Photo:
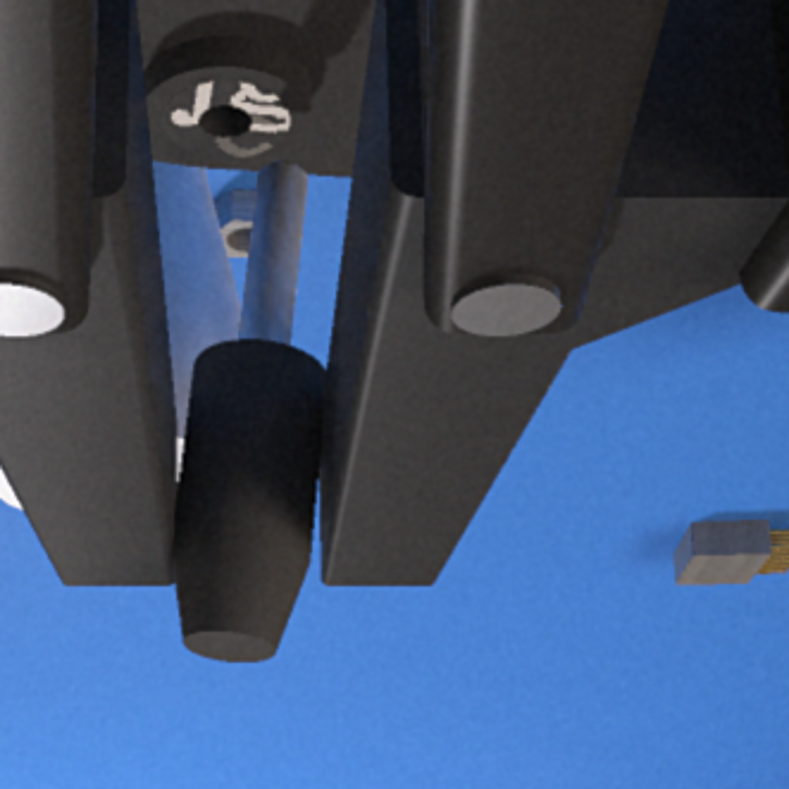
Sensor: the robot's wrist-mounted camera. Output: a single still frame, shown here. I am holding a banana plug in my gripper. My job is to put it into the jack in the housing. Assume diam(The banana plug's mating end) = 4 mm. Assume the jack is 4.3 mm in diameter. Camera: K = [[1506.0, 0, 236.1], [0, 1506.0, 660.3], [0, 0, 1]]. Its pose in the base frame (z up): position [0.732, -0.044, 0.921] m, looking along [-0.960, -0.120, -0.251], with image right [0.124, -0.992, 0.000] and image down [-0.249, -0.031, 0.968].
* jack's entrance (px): (225,121)
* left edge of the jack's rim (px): (198,121)
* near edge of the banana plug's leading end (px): (284,160)
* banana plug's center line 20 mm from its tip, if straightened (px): (285,407)
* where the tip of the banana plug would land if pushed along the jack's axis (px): (283,131)
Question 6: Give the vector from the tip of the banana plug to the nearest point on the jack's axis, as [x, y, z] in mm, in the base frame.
[0.8, 4.7, 0.0]
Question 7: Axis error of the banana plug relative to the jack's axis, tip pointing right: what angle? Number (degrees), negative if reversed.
6.0
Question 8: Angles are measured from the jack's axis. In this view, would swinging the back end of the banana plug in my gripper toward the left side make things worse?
Yes
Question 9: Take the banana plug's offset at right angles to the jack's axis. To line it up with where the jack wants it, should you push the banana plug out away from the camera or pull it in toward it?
Pull in
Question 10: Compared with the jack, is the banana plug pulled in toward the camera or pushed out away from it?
Pushed out
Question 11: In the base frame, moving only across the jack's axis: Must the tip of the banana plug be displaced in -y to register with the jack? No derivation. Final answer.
no
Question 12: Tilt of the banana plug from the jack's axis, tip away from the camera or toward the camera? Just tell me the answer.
away
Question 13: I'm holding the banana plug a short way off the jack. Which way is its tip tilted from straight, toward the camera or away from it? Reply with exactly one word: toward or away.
away
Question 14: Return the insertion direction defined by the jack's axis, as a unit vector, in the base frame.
[0.00, 0.00, -1.00]
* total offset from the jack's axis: 4.8 mm
